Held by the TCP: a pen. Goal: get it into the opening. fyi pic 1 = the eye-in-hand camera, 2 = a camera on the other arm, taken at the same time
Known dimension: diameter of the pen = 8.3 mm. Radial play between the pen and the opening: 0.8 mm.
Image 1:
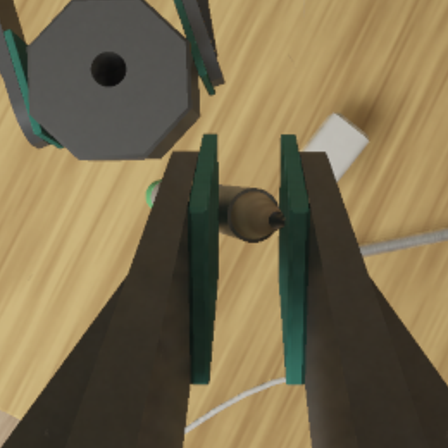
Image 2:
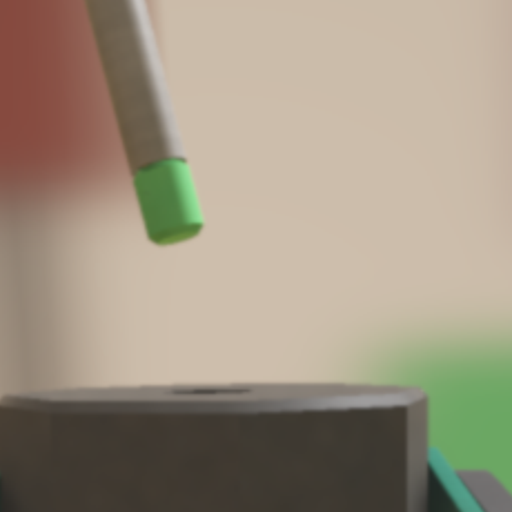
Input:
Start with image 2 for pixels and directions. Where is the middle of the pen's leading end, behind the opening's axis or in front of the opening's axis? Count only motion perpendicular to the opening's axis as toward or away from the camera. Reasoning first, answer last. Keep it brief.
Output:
Leading end at (177, 238), opening at (208, 391)
Gap along the axis ≈ 20.1 mm
Pushed straight in, it lands at (180, 380)
Its miss has a component of 11.0 px away from the viewer
Scale that way ≈ 0.29 px/mm
Offset = 11.0 / 0.29 = 37.9 mm
So: behind
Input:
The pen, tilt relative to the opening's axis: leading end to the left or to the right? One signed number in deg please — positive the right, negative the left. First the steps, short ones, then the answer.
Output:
Leading end at (177, 238)
30 mm back along its center line: (123, 34)
If it were straight, that would be at (173, 20)
The difference has a component of 51.3 px to the left
At about 7.12 px/mm, that's 51.3 / 7.12 = 7.2 mm
Its rear end leans asin(7.2 / 30) = 14° that way, so its leading end points to the right
So: 14
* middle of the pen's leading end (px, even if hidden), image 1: (161, 195)
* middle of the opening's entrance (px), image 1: (108, 69)
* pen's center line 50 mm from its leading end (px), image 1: (201, 204)
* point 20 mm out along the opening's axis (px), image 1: (95, 60)
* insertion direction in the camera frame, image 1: [-0.01, 0.01, 1.00]
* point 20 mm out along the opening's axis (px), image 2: (205, 205)
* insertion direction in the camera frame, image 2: [0.02, 1.00, 0.10]
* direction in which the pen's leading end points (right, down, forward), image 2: [0.26, 0.97, 0.01]
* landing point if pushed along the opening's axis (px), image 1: (168, 193)
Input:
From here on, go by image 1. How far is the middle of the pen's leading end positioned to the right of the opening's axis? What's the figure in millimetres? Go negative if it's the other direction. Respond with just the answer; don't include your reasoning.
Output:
16.6
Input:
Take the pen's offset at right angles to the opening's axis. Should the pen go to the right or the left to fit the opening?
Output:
It should go to the left.
